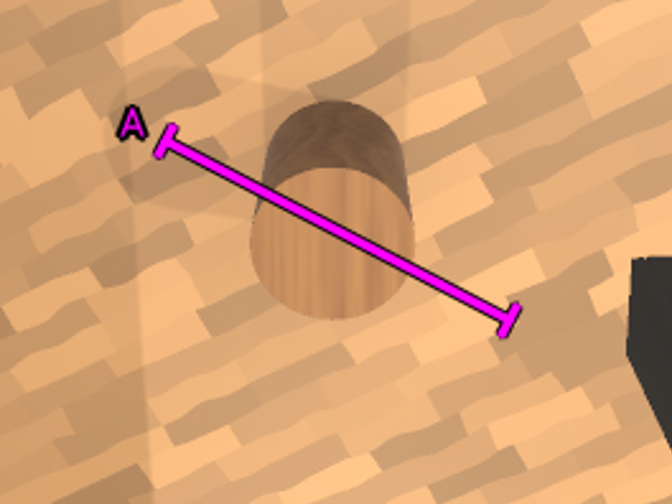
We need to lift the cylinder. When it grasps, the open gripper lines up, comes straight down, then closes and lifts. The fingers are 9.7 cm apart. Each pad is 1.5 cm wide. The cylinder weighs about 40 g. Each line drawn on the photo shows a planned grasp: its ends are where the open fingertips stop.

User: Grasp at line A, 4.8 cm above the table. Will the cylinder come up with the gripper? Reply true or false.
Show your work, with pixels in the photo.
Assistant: Open fingertips: [165, 141] and [509, 320]
Way in: clear.
The fingers overlap it by 0.4 cm from their tips.
Width at the pads: 3.9 cm
Once gripped, the pads press on it head-on.
Weight: about 40 g
Center of mass: [333, 202], 0.2 cm horizontally from the middle of where it's gripped
The pads can hold that.
Answer: true
